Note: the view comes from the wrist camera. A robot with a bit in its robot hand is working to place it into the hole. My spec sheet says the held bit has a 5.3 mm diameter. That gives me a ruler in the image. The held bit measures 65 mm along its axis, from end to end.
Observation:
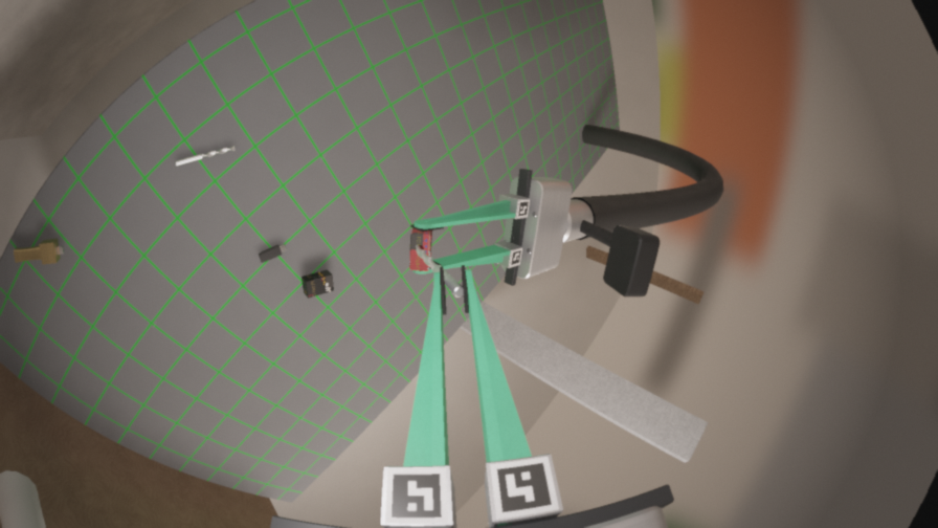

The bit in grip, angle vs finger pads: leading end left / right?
Left
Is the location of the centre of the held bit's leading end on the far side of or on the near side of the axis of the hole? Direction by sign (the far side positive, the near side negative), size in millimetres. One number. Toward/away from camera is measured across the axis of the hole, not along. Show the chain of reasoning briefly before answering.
Leading end at [417, 248], hole at [419, 248]
Gap along the axis ≈ 8.9 mm
Pushed straight in, it lands at [418, 244]
Its miss has a component of 4.5 px to the near side
Scale that way ≈ 1.46 px/mm
Offset = 4.5 / 1.46 = 3.1 mm
So: -3.1
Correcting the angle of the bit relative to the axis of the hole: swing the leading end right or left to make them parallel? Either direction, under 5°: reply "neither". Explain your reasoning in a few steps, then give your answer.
Leading end at [417, 248]
50 mm back along its center line: [447, 279]
If it were straight, that would be at [410, 282]
The difference has a component of 35.5 px right
At about 2.07 px/mm, that's 35.5 / 2.07 = 17.1 mm
Its tail end leans asin(17.1 / 50) = 20° that way, so its leading end points left
So: Right
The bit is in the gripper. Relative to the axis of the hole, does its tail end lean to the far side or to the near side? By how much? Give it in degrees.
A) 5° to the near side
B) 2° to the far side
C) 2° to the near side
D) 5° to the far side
A
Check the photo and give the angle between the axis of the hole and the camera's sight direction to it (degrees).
19
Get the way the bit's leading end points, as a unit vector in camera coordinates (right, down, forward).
[-0.38, -0.33, 0.86]
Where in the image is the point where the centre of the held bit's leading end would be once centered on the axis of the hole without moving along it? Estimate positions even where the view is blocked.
[418, 253]
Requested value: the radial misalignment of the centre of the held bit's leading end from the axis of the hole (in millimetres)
3.3
